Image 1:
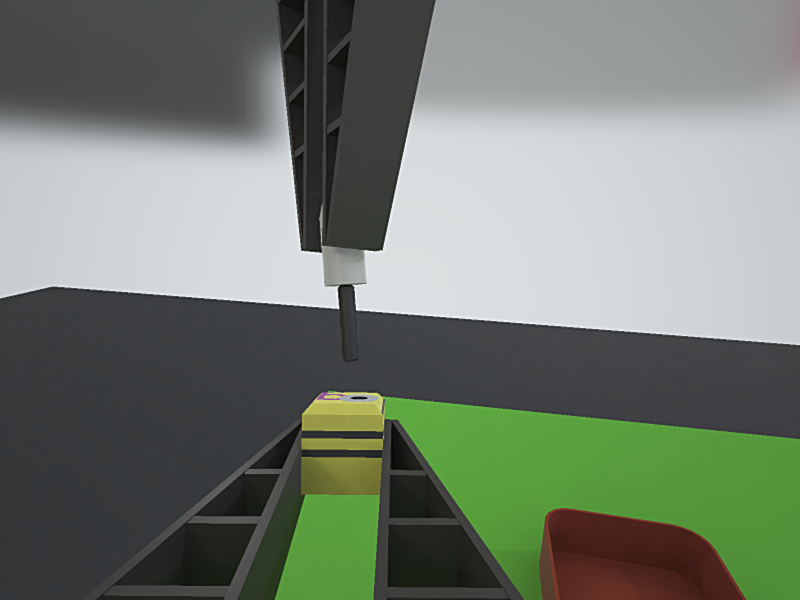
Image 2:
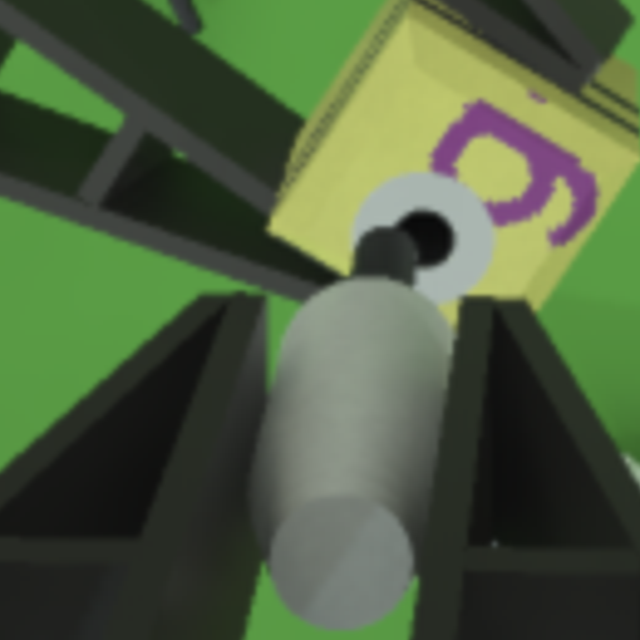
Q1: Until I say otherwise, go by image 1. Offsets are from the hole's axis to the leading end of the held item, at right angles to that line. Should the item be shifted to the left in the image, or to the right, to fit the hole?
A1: It should be shifted to the right.
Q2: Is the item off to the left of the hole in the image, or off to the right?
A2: It's off to the left.
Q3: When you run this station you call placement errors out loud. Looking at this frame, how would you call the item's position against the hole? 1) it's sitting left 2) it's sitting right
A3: 1
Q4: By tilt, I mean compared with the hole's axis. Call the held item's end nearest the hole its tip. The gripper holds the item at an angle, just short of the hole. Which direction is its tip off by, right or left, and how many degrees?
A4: Right, 4.9 degrees
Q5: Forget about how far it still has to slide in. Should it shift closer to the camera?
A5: No
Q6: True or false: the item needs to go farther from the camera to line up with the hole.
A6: True
